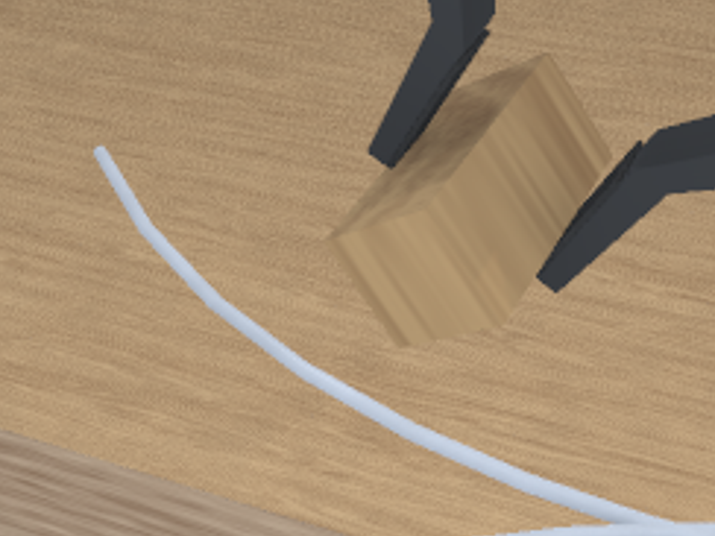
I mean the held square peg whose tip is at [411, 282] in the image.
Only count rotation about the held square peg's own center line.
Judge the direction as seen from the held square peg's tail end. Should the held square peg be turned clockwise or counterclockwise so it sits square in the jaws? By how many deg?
clockwise, 27 degrees

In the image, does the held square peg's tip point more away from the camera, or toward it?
toward
